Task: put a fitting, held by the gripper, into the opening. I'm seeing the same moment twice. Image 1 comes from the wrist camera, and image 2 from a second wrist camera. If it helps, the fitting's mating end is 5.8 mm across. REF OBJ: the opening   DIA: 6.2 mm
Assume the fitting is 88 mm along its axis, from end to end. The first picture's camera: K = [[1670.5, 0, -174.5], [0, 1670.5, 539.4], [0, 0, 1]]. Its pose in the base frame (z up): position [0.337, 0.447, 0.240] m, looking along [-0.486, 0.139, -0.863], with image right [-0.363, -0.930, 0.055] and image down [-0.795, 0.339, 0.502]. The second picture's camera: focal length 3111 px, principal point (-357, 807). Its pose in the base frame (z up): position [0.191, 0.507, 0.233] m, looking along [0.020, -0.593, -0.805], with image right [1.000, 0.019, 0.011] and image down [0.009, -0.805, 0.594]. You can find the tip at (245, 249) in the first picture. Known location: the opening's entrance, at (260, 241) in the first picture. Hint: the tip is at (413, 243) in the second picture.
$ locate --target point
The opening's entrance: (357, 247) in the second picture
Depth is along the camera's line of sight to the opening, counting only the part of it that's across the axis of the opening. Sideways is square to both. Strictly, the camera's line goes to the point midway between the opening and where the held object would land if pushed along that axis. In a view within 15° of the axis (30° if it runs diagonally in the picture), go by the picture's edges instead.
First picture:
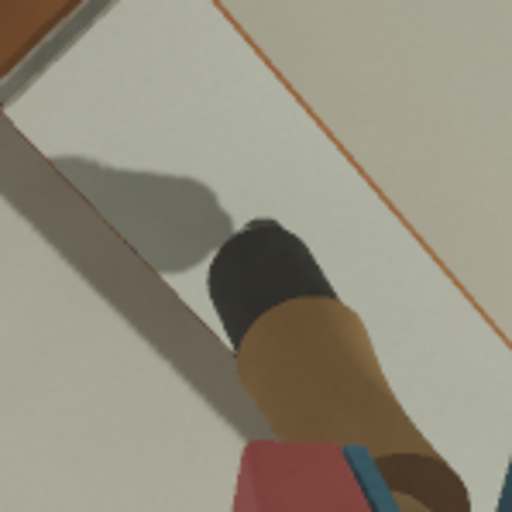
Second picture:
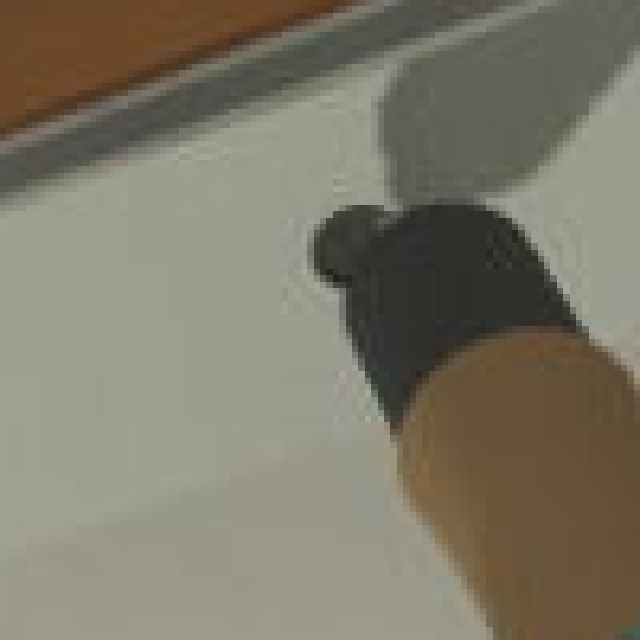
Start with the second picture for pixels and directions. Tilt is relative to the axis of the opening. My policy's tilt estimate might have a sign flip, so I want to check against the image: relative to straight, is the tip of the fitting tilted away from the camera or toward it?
The tip is tilted away from the camera.
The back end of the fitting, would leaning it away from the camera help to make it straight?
Yes
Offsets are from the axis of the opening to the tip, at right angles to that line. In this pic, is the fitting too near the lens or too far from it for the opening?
Too near
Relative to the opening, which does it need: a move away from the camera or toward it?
away
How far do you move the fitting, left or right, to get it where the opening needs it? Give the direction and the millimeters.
3.4 mm left
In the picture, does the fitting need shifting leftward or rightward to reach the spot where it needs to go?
It needs shifting leftward.
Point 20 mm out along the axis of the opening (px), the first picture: (307, 301)
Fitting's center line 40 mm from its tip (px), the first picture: (325, 398)
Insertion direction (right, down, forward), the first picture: [-0.05, -0.50, 0.86]
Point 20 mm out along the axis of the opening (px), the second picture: (419, 388)
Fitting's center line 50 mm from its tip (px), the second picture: (606, 604)
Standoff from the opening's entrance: 5.3 mm
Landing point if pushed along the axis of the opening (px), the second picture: (397, 209)
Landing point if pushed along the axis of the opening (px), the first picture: (234, 234)
